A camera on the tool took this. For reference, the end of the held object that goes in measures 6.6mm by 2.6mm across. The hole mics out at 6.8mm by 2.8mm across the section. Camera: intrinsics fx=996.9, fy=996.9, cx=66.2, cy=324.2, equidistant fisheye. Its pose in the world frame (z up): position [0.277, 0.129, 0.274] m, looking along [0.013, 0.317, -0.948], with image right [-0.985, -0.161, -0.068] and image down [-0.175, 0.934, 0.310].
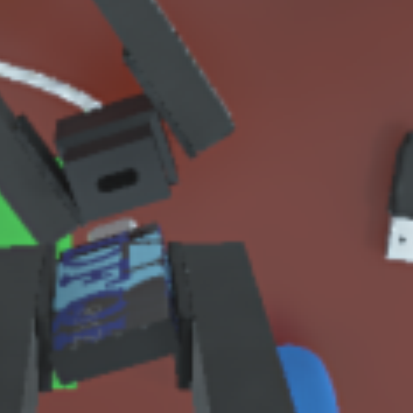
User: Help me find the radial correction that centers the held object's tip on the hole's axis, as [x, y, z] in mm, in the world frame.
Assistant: [-0.8, -0.7, 0.1]
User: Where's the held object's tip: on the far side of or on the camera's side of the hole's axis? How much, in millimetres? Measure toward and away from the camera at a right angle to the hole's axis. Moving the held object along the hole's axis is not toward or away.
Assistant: far side, 0.5 mm
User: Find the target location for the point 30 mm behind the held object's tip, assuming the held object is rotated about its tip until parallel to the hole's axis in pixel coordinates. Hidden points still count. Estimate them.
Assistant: x=113, y=332
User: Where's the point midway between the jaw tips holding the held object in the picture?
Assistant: x=113, y=276
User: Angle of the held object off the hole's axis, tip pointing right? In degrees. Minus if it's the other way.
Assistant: 0
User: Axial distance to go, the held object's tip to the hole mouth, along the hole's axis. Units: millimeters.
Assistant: 19.6 mm
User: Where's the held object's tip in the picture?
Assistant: x=112, y=230
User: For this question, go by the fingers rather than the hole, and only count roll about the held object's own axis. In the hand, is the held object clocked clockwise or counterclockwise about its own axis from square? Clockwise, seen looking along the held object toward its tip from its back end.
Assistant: counterclockwise
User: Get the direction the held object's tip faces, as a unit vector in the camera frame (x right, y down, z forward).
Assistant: [0.04, -0.46, 0.89]
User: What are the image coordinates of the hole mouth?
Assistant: x=117, y=180
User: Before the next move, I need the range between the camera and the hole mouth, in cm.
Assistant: 15.6 cm
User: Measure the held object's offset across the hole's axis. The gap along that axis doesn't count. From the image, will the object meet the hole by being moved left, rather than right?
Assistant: No
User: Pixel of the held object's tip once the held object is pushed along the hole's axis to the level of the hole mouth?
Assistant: x=111, y=184
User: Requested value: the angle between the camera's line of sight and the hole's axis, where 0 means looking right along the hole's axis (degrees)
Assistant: 19°
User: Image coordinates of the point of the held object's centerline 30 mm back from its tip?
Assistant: x=114, y=333
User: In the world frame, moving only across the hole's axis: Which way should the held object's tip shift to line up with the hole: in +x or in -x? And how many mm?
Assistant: -x, 0.8 mm
